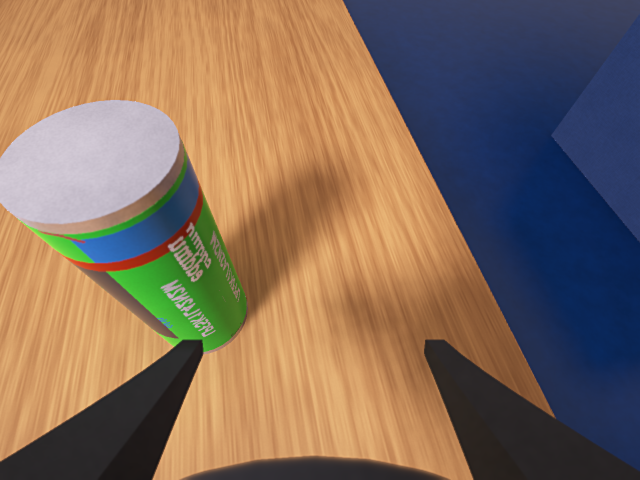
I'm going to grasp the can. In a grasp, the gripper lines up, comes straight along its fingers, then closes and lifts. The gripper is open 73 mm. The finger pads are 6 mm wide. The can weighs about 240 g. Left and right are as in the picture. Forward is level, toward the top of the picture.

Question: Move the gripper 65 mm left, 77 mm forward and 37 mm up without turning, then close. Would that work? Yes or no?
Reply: No

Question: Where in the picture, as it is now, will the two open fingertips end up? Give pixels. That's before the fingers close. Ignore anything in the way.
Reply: [30, 97] and [235, 99]
